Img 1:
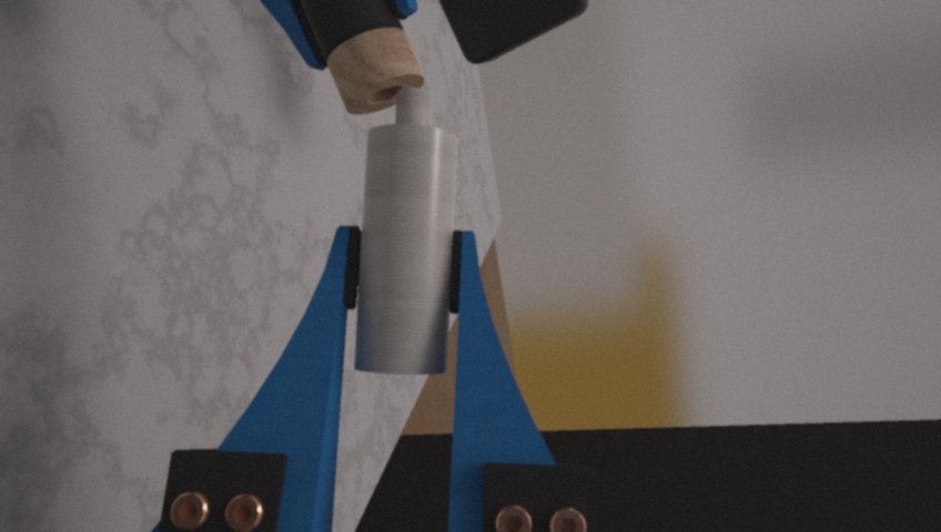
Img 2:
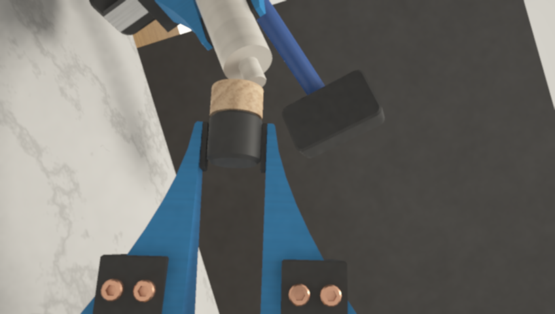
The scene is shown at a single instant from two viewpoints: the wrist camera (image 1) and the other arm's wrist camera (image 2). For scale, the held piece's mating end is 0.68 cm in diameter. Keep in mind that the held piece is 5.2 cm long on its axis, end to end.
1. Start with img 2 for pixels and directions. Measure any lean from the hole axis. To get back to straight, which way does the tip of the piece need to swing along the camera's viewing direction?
Away from the camera

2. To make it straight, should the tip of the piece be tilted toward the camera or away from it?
The tip should be tilted 15° away from the camera.

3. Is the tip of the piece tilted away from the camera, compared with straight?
No

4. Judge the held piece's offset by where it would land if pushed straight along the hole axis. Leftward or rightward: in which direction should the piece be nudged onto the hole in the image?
Leftward

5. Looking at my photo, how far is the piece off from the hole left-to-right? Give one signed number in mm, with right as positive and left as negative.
+5.9 mm

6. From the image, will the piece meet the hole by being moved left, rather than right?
Yes

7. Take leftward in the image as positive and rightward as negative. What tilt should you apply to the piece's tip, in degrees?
21°

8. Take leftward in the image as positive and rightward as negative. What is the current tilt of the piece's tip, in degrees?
-21°

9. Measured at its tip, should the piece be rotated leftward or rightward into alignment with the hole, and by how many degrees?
Leftward, 21°
